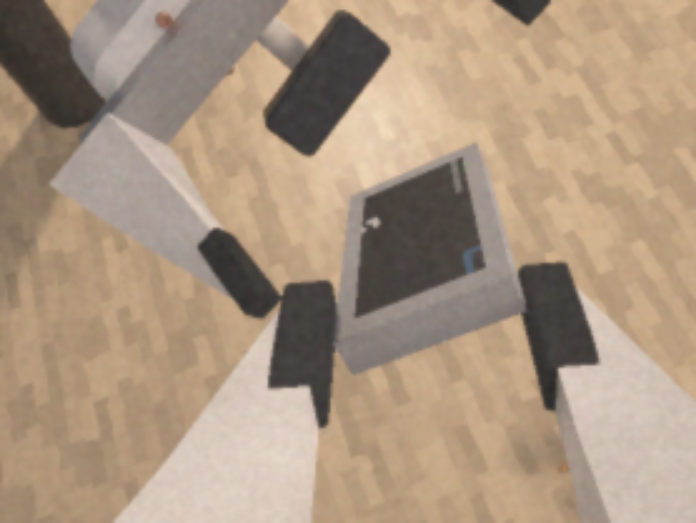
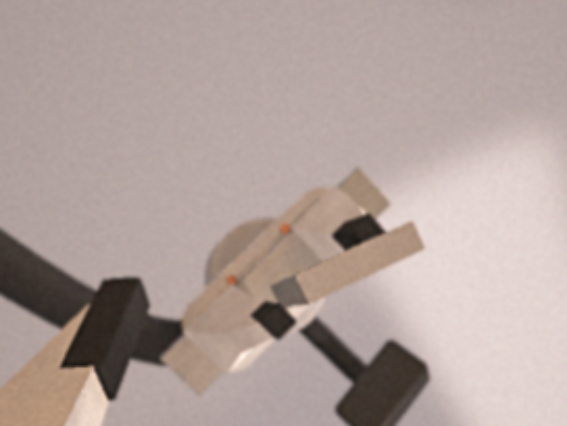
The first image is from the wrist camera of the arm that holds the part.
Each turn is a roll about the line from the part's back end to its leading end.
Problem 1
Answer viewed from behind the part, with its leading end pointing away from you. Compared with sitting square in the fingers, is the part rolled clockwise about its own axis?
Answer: No
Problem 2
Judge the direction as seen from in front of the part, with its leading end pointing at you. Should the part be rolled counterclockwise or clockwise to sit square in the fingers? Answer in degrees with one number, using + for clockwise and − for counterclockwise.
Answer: -20
